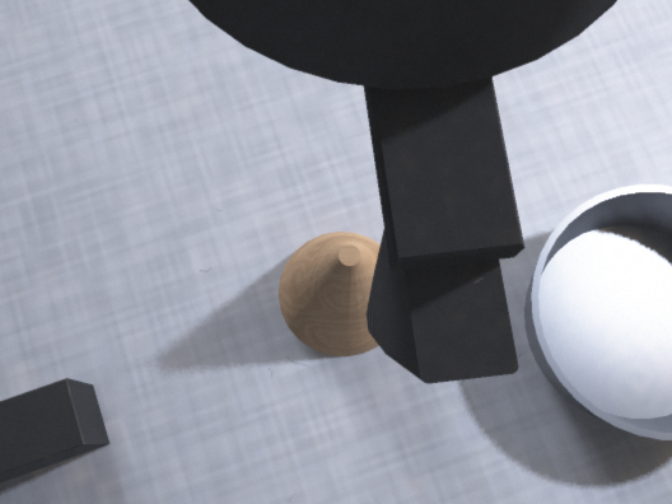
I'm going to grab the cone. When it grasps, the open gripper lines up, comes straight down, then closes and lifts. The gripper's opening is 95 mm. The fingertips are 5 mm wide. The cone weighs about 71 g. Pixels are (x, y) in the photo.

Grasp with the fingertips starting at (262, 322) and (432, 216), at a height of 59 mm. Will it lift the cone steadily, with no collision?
Yes
